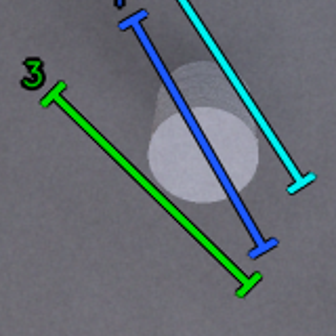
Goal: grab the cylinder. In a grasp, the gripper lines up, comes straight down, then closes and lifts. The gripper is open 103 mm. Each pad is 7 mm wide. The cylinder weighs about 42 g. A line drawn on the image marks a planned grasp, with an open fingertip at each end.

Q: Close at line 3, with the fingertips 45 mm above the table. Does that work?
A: No.
